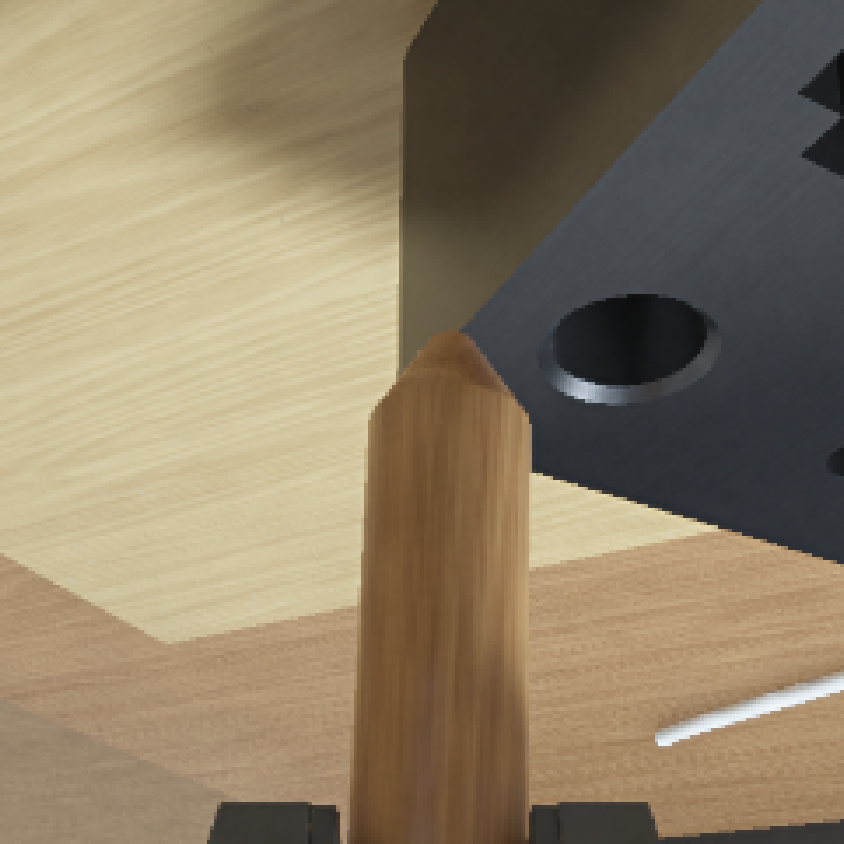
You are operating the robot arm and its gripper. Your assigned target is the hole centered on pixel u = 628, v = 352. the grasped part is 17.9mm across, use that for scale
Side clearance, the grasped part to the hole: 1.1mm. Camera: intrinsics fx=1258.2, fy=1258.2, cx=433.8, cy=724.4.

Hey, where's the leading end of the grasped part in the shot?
(451, 344)
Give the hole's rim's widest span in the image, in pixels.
158 px
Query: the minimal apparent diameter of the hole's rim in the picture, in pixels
92 px
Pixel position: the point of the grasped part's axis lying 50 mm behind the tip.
(439, 769)
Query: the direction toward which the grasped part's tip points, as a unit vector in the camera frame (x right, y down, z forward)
[0.03, -0.95, 0.31]
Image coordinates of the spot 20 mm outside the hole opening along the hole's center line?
(635, 489)
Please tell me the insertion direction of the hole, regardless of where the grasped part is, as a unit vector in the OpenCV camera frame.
[0.01, -0.95, 0.32]
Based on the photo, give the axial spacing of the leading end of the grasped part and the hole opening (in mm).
11.7 mm
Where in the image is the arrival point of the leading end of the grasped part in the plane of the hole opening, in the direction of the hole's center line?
(451, 259)
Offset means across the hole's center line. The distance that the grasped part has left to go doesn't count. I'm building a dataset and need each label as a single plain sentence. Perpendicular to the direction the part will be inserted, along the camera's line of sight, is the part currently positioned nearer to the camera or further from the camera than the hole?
It is positioned nearer to the camera.
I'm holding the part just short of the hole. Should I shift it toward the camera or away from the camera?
I should shift it away from the camera.
